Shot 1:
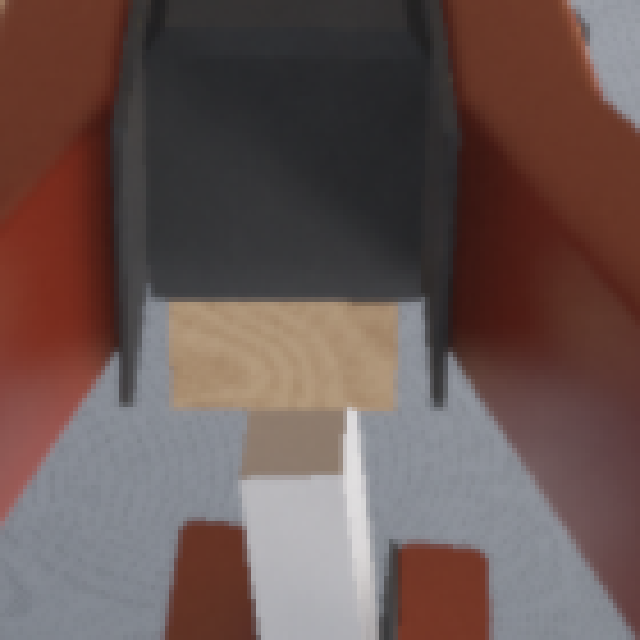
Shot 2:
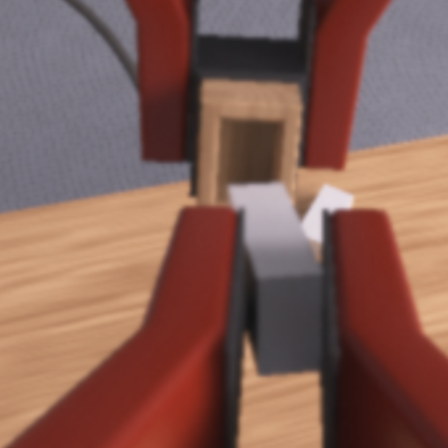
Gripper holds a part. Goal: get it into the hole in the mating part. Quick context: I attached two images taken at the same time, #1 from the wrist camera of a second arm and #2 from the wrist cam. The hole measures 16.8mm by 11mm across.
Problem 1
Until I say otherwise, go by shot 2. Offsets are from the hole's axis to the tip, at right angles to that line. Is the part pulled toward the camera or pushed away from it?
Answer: pushed
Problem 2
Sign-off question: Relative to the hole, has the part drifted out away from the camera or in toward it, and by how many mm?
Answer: Out away from the camera, 4 mm
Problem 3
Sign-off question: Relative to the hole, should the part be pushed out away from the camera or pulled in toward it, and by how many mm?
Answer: In toward the camera, 4 mm
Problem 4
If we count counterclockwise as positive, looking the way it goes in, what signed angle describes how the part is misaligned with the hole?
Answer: 3°
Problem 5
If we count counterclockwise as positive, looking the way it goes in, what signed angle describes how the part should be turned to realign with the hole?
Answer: -3°
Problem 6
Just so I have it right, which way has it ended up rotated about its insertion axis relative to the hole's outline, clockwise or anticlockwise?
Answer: Anticlockwise
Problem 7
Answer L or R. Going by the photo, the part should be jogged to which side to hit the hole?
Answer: L
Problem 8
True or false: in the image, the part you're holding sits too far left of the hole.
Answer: False
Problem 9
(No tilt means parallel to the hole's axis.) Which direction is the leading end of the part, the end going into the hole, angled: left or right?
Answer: left
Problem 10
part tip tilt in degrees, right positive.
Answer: -7
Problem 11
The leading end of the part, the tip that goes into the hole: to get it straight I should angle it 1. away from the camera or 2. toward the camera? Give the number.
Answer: 2
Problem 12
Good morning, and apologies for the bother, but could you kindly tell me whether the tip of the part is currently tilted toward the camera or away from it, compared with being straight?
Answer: Away
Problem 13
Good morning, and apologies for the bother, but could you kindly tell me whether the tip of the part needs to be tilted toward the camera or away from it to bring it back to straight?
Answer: Toward
